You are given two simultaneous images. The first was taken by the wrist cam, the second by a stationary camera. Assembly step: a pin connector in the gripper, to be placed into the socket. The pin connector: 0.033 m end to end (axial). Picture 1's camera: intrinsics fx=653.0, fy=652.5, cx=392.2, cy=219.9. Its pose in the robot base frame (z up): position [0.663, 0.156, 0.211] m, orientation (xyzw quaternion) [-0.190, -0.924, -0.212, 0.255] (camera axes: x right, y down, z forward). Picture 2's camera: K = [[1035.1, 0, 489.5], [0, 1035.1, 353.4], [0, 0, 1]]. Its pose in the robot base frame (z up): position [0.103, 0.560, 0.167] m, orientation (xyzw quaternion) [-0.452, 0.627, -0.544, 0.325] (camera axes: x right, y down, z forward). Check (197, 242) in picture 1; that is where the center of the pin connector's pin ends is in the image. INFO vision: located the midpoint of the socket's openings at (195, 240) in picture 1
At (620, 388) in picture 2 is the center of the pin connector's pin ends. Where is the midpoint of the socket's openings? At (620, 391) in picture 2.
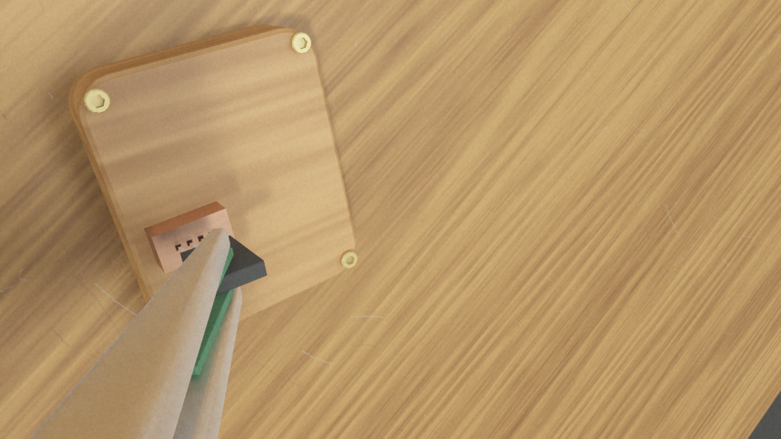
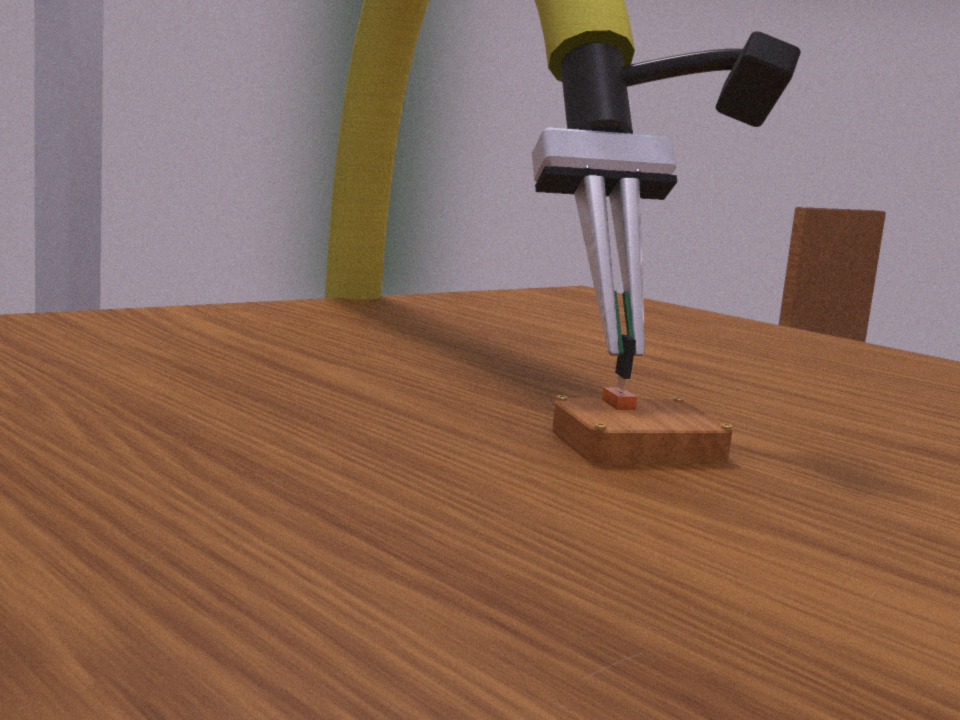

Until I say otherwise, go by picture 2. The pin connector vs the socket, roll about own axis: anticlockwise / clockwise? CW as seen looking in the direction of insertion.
clockwise
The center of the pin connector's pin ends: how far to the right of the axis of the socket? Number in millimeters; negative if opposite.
0.1
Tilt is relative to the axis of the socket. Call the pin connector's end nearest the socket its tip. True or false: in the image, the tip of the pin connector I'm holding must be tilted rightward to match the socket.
True
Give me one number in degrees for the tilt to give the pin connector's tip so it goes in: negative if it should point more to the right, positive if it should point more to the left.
-2.0°
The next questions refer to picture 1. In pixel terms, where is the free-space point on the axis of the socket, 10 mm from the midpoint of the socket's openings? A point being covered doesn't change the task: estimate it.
(206, 251)
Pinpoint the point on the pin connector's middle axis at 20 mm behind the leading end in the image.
(221, 263)
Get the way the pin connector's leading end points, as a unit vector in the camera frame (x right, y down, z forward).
[-0.57, -0.26, 0.78]
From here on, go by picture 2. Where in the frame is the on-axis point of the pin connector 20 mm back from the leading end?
(625, 357)
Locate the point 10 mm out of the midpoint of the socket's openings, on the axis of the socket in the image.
(621, 375)
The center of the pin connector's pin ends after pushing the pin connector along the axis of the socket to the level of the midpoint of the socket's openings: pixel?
(620, 391)
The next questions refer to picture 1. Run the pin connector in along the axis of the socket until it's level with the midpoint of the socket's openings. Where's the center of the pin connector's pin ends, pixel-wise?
(195, 240)
